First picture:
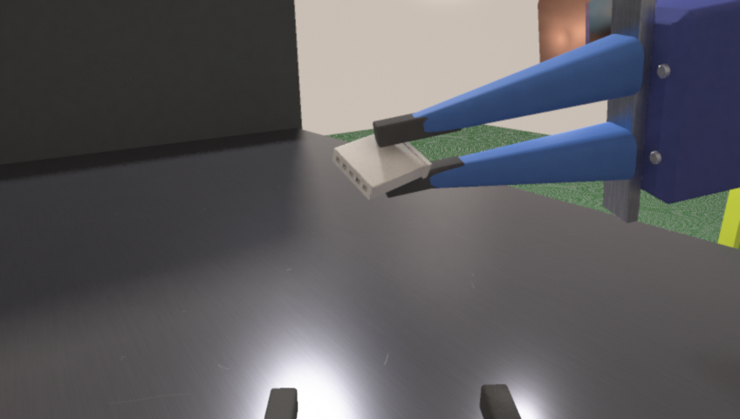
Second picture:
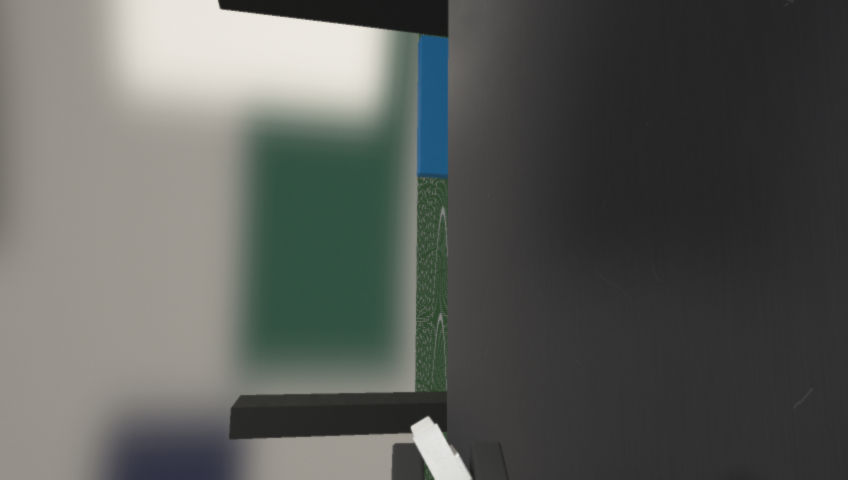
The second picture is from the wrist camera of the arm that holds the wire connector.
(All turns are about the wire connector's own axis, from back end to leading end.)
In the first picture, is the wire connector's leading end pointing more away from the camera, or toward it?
Toward
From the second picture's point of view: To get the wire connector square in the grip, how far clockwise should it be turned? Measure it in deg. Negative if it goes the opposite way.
+29
